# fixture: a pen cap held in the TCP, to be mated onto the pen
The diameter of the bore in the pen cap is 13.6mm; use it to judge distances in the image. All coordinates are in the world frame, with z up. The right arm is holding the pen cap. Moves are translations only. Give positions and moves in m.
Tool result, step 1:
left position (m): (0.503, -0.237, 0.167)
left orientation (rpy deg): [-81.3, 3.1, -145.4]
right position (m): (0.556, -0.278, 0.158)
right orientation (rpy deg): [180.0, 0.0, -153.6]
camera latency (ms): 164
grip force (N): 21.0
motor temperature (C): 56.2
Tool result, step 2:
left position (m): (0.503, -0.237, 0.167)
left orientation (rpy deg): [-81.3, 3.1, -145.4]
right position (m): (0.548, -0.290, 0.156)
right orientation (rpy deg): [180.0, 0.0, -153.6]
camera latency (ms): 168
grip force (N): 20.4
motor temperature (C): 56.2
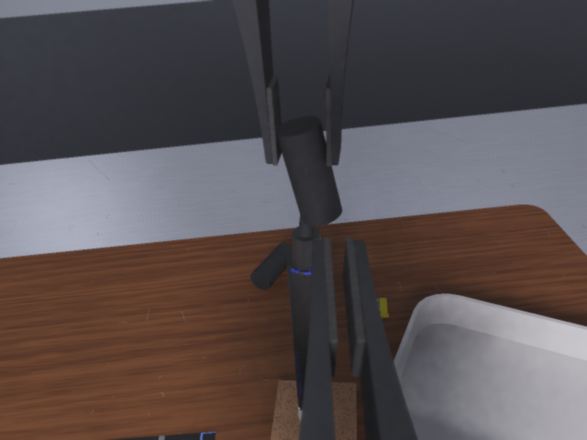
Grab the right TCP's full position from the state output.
(0.548, -0.290, 0.156)

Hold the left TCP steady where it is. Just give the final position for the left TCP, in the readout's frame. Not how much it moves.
(0.503, -0.237, 0.167)

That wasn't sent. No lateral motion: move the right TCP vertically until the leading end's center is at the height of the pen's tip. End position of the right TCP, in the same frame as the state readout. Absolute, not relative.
(0.548, -0.290, 0.153)

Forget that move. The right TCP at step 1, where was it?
(0.556, -0.278, 0.158)
